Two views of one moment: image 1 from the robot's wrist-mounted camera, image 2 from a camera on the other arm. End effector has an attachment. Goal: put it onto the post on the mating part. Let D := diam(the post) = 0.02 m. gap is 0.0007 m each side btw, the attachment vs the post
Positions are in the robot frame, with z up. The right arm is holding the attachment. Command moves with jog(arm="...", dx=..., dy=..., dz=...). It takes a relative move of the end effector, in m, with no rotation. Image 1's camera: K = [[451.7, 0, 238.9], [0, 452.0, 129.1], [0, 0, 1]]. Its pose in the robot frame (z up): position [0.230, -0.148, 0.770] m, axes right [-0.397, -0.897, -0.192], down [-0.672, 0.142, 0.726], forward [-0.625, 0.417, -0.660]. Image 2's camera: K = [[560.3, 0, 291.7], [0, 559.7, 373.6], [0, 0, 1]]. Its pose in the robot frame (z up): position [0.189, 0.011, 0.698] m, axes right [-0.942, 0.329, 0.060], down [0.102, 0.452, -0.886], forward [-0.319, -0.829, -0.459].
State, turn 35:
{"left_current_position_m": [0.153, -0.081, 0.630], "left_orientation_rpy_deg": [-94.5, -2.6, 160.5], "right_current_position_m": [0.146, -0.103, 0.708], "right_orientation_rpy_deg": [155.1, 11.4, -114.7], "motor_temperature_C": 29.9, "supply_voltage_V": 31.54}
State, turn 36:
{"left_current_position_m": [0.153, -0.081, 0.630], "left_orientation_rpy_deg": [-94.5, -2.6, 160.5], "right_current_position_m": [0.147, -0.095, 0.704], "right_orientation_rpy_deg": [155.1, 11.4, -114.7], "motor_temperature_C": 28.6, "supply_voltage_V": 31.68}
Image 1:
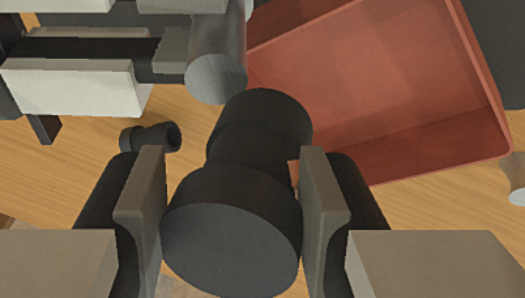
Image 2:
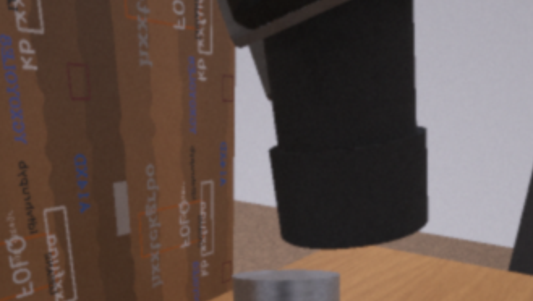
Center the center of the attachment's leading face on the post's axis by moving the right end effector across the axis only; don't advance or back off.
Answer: jog(arm="right", dx=0.018, dy=0.009, dz=0.002)
